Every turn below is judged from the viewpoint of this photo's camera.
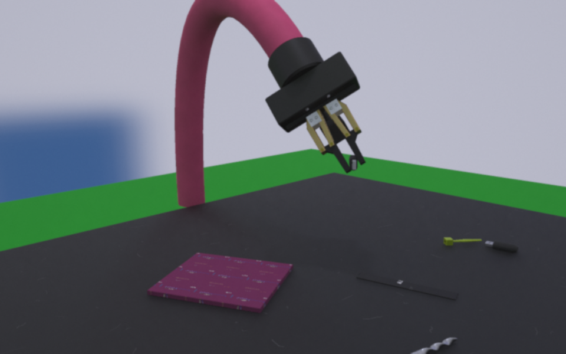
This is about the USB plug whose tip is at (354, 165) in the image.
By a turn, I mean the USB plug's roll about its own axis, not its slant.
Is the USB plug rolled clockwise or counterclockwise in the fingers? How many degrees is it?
Clockwise, 31 degrees

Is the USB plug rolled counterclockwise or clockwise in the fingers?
Clockwise
